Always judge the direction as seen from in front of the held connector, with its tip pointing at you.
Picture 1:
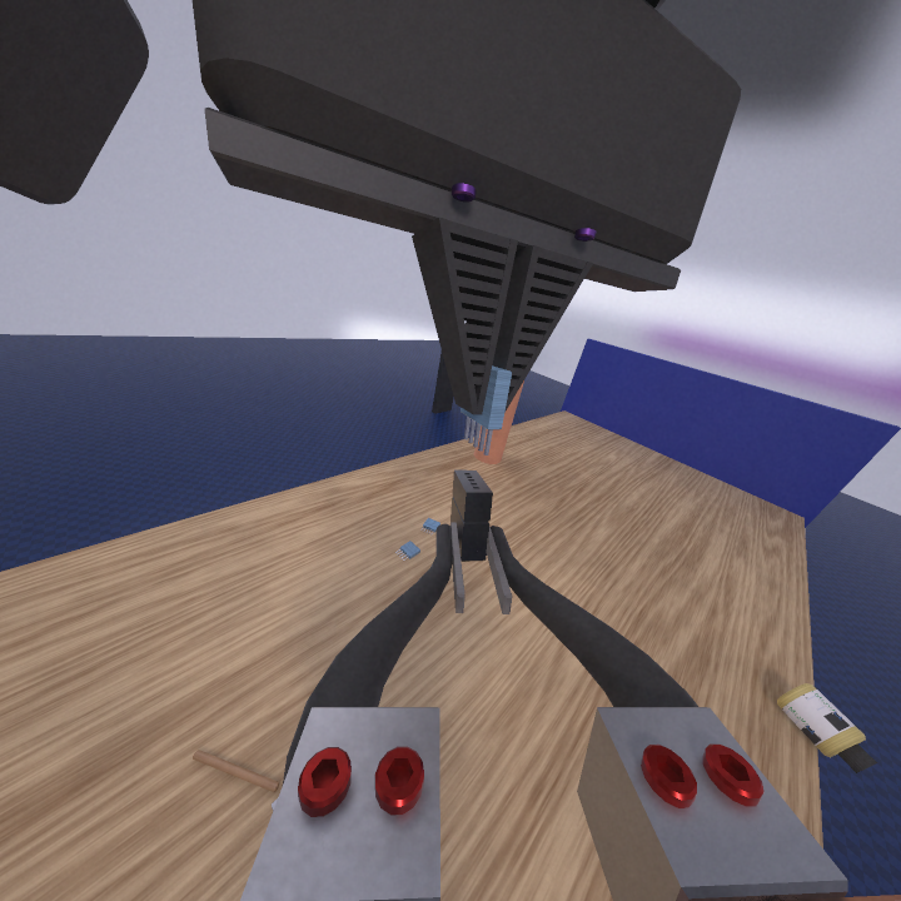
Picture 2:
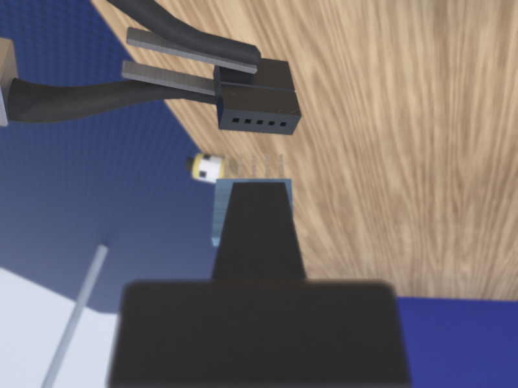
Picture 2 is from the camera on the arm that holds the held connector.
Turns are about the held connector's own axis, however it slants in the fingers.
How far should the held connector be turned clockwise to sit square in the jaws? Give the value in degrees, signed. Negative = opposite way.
0

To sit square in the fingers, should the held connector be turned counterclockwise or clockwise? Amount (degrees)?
0°
